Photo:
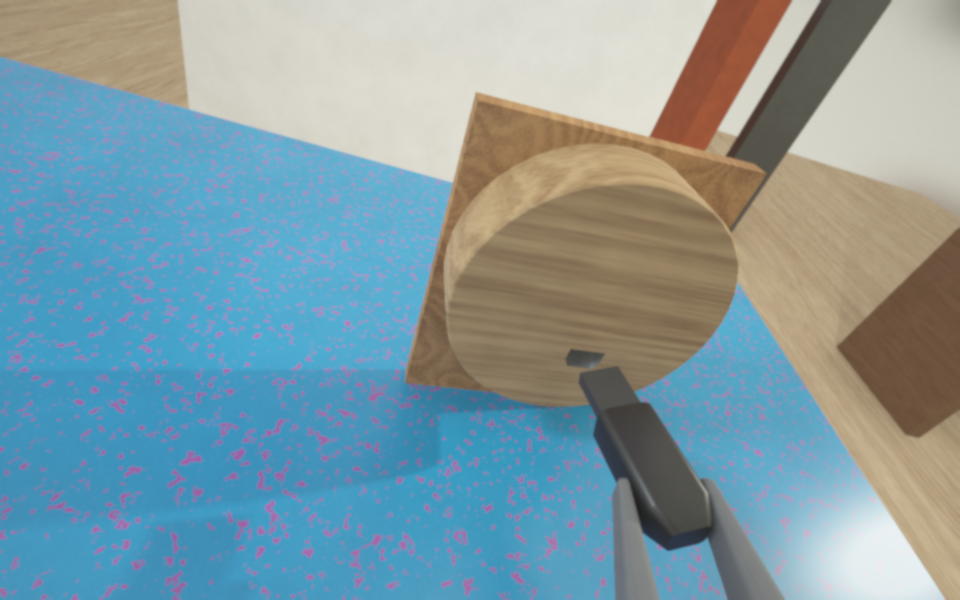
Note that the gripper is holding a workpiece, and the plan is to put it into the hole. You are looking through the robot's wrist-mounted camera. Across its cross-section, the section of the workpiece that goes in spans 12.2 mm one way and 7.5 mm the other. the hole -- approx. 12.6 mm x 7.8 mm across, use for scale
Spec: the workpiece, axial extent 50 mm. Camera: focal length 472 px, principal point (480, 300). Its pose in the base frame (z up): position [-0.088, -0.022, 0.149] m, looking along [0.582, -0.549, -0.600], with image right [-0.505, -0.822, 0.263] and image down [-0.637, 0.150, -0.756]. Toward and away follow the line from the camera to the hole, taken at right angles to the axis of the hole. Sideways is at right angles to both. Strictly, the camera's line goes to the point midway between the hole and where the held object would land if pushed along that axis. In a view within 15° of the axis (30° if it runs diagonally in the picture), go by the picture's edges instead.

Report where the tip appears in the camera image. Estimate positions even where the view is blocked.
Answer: (597, 377)
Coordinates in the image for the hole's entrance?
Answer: (583, 359)
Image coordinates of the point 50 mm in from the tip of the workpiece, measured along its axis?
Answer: (688, 537)
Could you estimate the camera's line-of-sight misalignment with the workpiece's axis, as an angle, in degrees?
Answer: 53 degrees
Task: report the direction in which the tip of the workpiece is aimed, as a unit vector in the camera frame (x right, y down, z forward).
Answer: [-0.22, -0.59, 0.78]
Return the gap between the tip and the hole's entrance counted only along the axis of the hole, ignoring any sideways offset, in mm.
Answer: 11.0 mm
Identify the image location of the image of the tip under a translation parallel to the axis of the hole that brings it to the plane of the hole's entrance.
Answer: (587, 351)
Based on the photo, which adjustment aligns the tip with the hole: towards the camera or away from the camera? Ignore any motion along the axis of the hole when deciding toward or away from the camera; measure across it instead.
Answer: away
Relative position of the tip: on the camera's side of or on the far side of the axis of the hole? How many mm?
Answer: camera's side, 3.2 mm
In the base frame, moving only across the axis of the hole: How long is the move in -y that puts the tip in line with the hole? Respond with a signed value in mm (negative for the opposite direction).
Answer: 0.2
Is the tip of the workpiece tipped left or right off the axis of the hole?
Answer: left
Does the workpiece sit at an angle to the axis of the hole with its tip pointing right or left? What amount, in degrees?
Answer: left, 8 degrees
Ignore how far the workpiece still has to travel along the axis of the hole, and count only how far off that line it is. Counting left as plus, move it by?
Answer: 2.1 mm
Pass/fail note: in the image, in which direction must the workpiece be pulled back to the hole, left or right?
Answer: Left
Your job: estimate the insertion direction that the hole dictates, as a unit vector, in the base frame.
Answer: [0.90, -0.44, 0.00]
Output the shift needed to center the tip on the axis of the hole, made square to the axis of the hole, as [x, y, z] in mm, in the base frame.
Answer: [-0.1, -0.2, -3.8]
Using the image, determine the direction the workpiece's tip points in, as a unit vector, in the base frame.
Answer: [0.94, -0.34, -0.08]
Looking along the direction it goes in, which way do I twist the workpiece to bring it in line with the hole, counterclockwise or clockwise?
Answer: Twist it 15° clockwise.
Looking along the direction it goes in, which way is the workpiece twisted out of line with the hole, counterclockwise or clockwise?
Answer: It's twisted 15° counterclockwise out of line.
